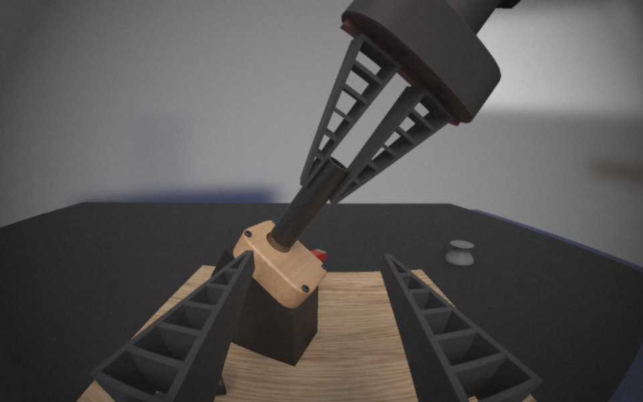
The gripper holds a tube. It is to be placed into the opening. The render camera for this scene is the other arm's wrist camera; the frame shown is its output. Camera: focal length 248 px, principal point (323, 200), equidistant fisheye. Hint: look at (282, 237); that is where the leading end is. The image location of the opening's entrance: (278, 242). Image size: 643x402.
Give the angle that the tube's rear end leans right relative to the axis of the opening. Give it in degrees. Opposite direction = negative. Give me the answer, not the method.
0
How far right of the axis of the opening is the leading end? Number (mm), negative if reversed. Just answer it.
+0.2
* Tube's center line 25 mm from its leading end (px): (299, 214)
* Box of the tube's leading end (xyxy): [270, 228, 293, 247]
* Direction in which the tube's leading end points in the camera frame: [-0.58, 0.75, 0.32]
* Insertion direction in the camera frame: [-0.58, 0.75, 0.32]
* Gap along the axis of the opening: 5.0 mm
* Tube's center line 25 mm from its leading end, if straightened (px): (299, 214)
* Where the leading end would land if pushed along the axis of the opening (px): (279, 242)
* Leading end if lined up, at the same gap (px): (281, 237)
